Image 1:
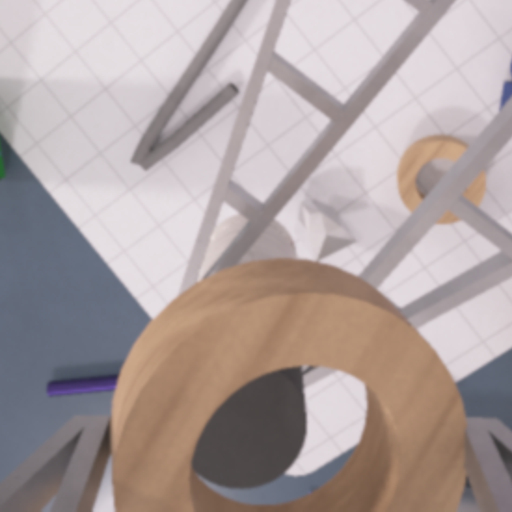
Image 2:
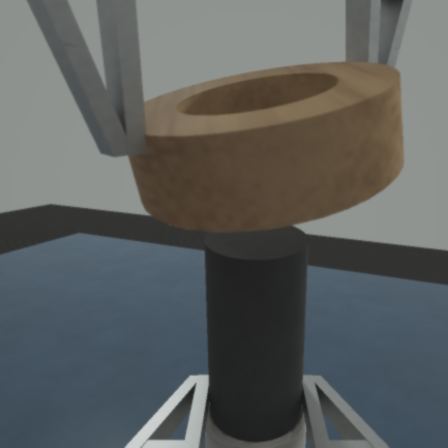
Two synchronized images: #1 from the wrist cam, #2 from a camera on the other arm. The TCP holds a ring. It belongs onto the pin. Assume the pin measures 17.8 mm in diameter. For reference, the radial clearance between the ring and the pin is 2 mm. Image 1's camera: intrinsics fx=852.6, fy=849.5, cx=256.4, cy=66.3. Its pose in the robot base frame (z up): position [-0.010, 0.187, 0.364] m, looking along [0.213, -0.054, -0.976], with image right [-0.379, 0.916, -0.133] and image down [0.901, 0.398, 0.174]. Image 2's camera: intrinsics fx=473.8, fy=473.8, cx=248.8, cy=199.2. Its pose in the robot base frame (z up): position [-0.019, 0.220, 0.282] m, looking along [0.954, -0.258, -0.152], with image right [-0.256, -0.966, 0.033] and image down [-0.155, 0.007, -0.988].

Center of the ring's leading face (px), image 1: (274, 414)
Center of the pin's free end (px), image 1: (239, 424)
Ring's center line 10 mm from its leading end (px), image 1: (294, 462)
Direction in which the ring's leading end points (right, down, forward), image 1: [-0.18, -0.09, 0.98]
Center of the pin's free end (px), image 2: (256, 237)
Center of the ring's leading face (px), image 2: (269, 170)
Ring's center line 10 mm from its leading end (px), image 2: (257, 102)
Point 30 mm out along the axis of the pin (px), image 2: (257, 54)
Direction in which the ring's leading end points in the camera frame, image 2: [0.17, 0.90, 0.39]
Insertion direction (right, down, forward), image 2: [0.00, 0.95, 0.30]
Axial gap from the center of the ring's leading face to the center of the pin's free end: 14.2 mm
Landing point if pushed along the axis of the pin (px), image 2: (268, 261)
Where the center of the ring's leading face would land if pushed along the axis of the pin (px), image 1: (273, 362)
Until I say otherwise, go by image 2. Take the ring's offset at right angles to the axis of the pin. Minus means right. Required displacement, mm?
1.9 mm
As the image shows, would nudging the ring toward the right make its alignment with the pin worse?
Yes
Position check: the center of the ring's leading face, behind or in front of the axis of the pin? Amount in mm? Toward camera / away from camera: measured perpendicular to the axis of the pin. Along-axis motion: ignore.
9.3 mm in front
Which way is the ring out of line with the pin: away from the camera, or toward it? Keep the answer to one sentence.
It is out of line toward the camera.
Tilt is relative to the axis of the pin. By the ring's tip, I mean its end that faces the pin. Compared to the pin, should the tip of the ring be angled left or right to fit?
Left.
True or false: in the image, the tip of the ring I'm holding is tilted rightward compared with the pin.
True
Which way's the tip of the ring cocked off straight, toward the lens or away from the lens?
Away
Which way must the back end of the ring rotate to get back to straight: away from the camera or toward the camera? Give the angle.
Away from the camera, 6°
